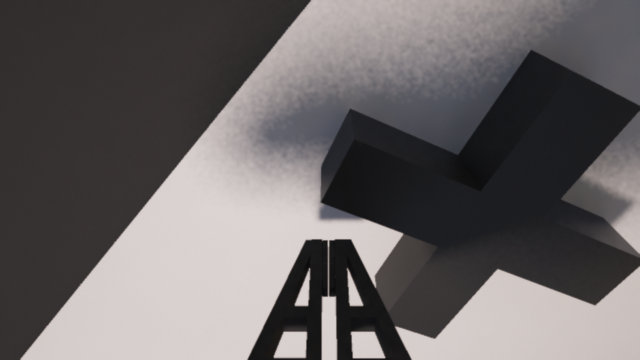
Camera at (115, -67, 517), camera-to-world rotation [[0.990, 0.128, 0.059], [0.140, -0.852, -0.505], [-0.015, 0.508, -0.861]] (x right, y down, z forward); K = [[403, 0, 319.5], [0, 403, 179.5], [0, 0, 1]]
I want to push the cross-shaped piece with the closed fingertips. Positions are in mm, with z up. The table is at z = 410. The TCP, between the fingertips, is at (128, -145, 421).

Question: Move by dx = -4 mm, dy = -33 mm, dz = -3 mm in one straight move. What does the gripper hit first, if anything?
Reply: Nothing
